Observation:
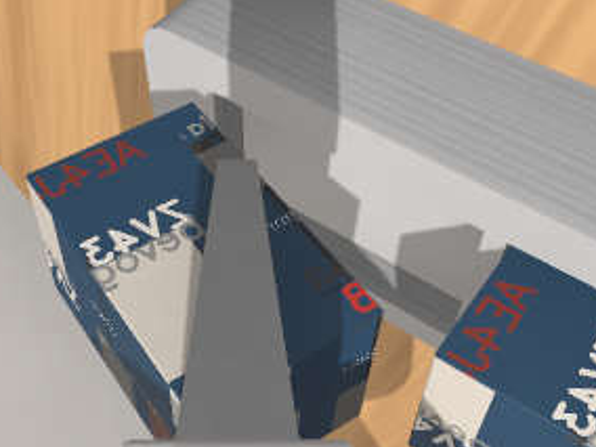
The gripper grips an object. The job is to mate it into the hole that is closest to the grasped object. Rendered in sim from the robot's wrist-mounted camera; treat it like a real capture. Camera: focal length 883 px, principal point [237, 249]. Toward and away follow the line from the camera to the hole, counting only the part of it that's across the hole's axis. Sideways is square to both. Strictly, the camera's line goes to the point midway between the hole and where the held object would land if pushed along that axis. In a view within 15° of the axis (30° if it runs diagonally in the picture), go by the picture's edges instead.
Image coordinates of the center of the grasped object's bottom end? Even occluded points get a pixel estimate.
[276, 255]
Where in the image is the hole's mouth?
[333, 217]
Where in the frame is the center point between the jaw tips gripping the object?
[237, 236]
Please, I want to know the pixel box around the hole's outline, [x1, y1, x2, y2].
[213, 92, 484, 337]
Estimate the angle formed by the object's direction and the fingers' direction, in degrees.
56.8°
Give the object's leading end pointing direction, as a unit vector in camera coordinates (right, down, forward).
[0.84, -0.43, 0.34]
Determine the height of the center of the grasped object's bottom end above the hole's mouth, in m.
0.014 m
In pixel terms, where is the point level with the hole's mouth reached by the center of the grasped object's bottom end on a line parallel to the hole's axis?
[326, 200]
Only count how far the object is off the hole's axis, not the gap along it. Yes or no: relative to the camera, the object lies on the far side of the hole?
No
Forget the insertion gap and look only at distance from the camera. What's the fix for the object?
Move it away from the camera.
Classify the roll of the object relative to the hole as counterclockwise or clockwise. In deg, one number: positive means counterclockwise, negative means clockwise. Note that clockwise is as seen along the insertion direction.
0.0
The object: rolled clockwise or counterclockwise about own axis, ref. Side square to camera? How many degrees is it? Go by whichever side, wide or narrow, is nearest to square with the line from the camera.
counterclockwise, 31.8°
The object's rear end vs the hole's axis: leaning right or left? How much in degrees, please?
left, 19.0°
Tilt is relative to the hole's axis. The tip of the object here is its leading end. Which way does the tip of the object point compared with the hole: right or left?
Right
